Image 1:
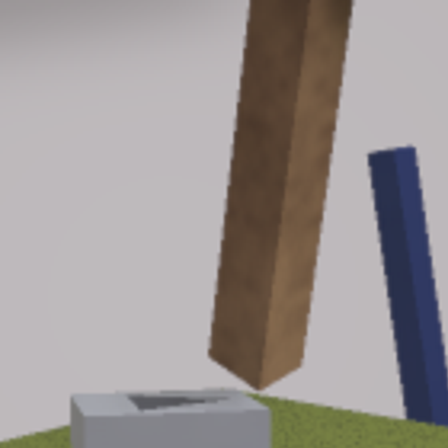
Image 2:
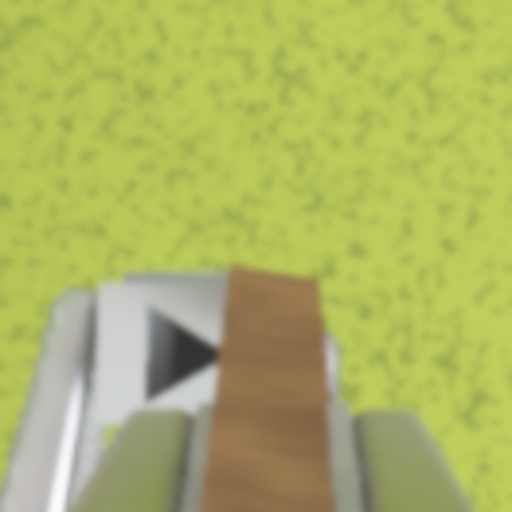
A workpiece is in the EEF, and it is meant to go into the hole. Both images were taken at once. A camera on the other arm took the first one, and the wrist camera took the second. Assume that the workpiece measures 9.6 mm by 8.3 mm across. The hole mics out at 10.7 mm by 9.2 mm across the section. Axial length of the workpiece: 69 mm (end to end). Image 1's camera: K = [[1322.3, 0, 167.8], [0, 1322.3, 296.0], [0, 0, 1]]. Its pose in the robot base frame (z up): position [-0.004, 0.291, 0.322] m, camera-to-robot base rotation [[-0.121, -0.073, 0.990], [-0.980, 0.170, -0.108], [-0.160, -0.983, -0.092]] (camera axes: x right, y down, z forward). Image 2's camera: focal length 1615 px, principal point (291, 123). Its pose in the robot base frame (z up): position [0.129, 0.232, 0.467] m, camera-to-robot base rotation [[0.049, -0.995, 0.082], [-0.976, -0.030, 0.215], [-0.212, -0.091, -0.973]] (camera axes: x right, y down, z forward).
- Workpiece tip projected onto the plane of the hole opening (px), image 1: (256, 389)
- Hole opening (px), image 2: (174, 354)
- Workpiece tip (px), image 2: (269, 296)
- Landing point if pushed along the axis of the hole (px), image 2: (271, 296)
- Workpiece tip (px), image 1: (256, 371)
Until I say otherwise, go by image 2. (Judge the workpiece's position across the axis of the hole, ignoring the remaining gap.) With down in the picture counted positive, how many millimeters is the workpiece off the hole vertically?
-6.1 mm
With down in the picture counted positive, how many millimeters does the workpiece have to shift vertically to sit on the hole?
6.1 mm
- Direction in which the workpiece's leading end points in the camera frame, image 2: [-0.01, -0.16, 0.99]
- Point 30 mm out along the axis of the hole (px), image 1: (159, 78)
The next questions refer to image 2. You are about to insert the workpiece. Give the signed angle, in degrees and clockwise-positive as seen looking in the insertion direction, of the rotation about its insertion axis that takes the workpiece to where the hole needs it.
+20.5°
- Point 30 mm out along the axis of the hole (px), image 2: (127, 368)
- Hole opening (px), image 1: (165, 401)
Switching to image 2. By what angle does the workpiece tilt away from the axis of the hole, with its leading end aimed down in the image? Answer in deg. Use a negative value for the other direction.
-15.2
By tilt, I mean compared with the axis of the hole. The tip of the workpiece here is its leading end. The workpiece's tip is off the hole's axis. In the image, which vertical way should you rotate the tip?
Down
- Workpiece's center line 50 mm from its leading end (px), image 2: (267, 477)
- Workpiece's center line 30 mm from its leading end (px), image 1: (295, 70)
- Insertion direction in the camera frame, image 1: [0.02, 1.00, 0.06]
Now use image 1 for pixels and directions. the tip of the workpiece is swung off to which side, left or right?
left
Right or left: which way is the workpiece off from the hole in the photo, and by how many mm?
Right, 8.8 mm
